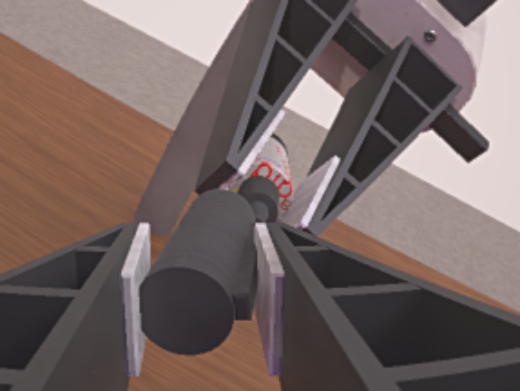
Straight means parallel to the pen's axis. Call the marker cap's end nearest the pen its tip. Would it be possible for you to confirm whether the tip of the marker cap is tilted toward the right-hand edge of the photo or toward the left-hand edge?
It is tilted toward the right-hand edge.
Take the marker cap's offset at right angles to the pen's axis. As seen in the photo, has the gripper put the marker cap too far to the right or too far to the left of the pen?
It has put it too far to the left.
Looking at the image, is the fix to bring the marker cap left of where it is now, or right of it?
The fix is to bring it right.
